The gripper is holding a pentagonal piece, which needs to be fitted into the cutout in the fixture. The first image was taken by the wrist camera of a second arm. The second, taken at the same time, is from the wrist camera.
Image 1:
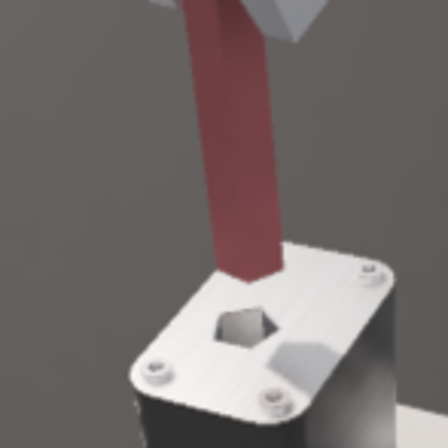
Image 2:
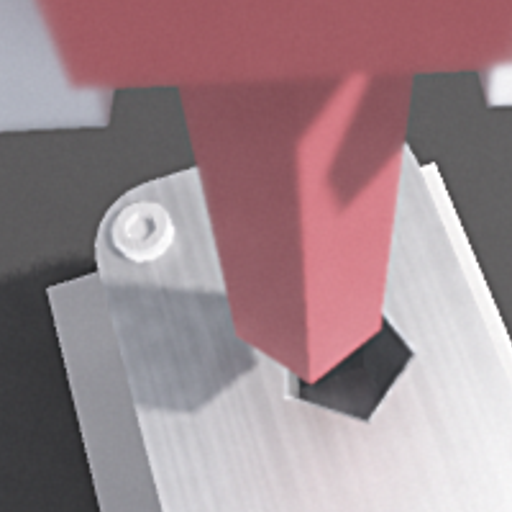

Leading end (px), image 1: (252, 266)
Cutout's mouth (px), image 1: (244, 327)
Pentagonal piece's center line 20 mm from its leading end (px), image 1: (242, 169)
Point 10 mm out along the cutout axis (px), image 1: (240, 284)
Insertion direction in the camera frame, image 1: [0.09, 0.75, 0.66]
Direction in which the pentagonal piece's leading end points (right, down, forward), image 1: [0.09, 0.76, 0.64]
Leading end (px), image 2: (307, 310)
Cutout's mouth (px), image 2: (344, 353)
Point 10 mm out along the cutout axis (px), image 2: (343, 321)
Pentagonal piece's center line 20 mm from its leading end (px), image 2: (302, 225)
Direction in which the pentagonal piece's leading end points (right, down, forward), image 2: [0.03, 0.45, 0.89]
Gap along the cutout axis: 15.1 mm
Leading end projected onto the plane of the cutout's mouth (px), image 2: (312, 360)
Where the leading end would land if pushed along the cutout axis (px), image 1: (258, 331)

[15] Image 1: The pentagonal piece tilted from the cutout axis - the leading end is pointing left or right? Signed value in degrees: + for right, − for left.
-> 0

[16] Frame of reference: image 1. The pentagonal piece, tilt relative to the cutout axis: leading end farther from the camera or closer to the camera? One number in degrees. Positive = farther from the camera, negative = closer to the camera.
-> -1

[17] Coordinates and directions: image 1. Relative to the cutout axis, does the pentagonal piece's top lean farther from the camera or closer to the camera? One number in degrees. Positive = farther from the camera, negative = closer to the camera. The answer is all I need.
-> 1

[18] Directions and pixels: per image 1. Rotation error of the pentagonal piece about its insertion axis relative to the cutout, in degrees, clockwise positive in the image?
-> +16

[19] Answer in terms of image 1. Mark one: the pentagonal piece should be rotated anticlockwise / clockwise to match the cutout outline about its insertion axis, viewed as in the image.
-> anticlockwise

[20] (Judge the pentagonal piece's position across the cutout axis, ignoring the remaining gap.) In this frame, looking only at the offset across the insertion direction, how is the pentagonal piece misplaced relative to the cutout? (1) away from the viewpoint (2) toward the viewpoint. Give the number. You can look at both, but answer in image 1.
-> 2
